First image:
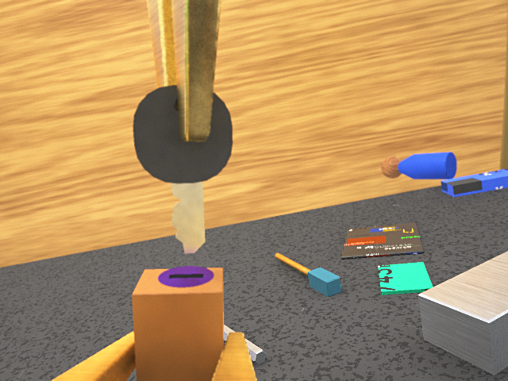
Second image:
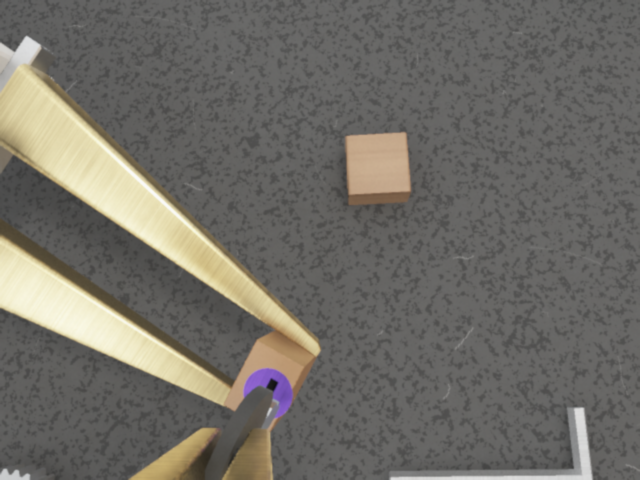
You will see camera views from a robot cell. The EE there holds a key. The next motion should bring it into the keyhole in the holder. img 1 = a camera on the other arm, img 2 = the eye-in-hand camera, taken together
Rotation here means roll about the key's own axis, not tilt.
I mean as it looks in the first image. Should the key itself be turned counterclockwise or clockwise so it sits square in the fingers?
Counterclockwise
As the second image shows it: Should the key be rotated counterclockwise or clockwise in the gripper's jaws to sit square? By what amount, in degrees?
Counterclockwise, 25 degrees
